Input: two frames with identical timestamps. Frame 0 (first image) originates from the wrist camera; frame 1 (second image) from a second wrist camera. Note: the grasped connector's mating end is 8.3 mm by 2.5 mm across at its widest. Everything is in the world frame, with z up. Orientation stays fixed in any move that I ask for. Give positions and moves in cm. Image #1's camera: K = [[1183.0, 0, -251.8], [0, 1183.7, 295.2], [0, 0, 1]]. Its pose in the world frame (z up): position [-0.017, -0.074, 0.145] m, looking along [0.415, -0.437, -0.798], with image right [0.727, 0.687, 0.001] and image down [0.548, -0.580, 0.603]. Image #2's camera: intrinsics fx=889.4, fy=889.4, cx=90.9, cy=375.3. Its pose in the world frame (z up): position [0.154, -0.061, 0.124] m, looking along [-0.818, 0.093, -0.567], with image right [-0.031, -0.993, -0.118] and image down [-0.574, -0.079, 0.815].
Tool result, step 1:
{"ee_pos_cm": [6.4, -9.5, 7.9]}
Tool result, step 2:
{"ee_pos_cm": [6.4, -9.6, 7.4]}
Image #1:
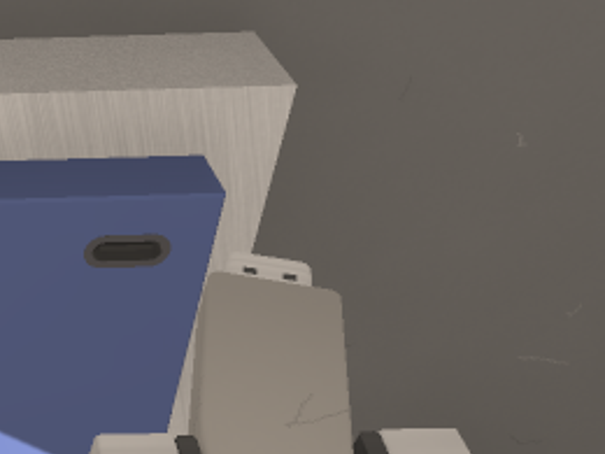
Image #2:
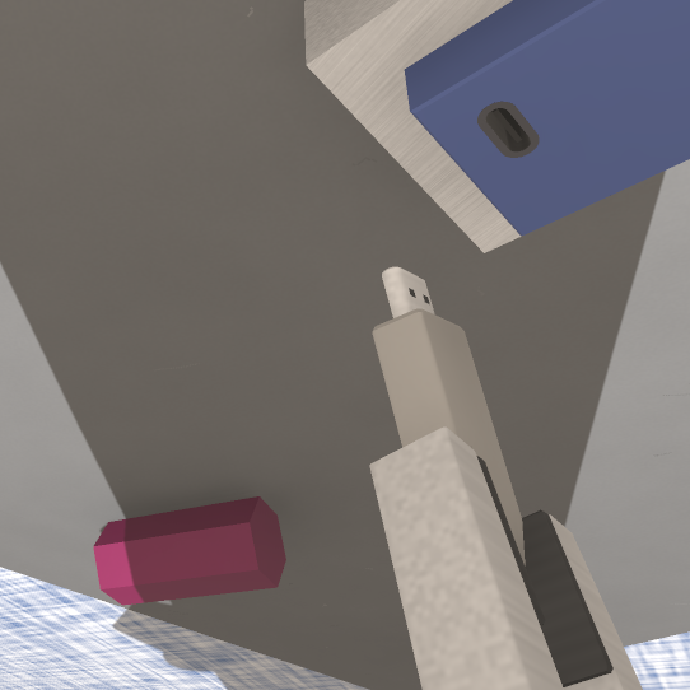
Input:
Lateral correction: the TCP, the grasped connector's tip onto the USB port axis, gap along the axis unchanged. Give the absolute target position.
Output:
[6.9, -11.0, 7.4]
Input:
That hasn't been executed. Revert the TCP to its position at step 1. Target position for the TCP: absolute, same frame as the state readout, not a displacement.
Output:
[6.4, -9.5, 7.9]
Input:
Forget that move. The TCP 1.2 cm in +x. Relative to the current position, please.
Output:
[1.2, 0.0, 0.0]
